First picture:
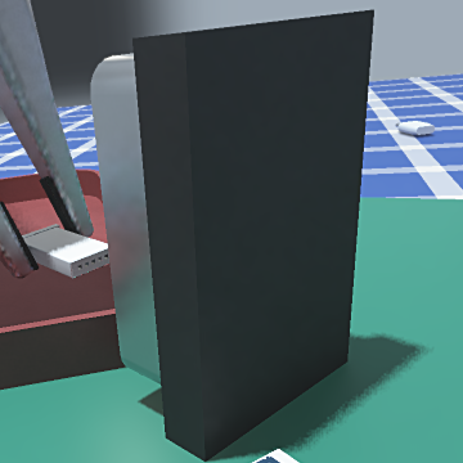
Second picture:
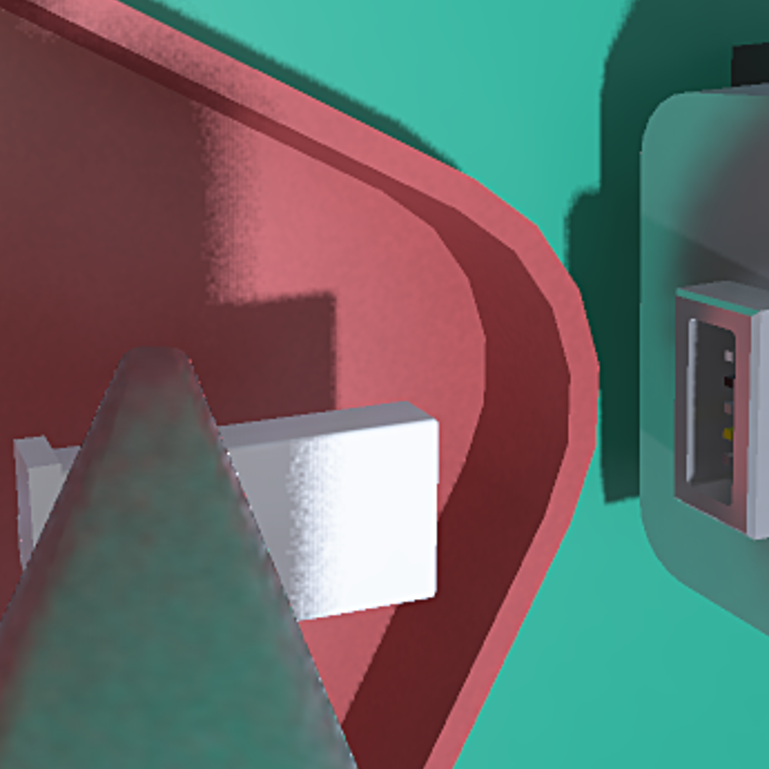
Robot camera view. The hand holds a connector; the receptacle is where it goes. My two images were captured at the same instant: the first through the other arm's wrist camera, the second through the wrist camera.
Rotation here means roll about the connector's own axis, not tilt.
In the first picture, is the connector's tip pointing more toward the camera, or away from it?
Toward
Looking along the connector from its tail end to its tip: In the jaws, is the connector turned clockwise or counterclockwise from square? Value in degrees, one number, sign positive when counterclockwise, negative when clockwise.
11
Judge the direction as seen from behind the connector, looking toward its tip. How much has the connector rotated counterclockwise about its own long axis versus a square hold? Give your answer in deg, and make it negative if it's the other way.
11
